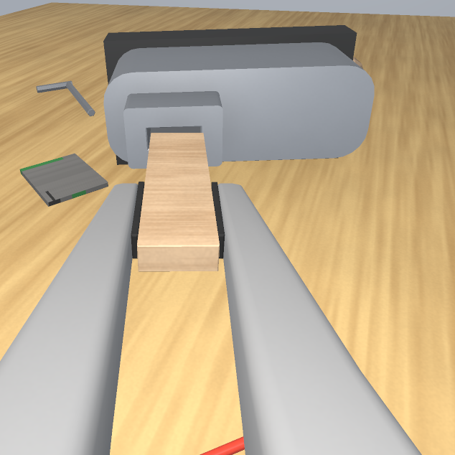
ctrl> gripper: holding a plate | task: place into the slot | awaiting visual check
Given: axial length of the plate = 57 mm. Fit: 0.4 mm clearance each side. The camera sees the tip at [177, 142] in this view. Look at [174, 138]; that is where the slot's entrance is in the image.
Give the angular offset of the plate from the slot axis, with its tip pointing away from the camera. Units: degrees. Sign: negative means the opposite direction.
+2
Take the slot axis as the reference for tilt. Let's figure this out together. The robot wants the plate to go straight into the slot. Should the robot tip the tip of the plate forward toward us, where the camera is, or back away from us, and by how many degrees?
Forward toward us, 2 degrees.
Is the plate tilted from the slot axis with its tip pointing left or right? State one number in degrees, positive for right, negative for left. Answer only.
0
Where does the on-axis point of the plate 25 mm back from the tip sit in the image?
[177, 180]
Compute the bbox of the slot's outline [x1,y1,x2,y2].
[146, 126, 200, 149]
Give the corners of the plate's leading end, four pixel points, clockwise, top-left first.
[151, 132], [203, 132], [202, 151], [151, 151]
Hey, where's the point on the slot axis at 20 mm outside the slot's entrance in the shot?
[173, 169]
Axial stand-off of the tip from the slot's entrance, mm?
3.0 mm
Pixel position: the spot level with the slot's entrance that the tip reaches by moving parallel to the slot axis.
[177, 138]
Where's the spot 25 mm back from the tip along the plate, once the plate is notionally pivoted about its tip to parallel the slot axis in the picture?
[177, 183]
